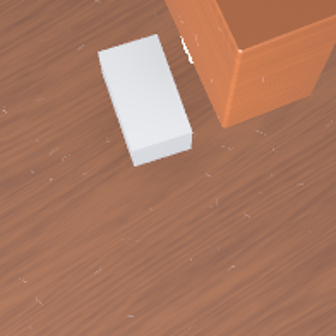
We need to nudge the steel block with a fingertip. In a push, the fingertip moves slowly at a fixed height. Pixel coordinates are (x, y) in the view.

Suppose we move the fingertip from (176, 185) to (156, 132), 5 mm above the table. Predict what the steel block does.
It slides along with almost no turn.
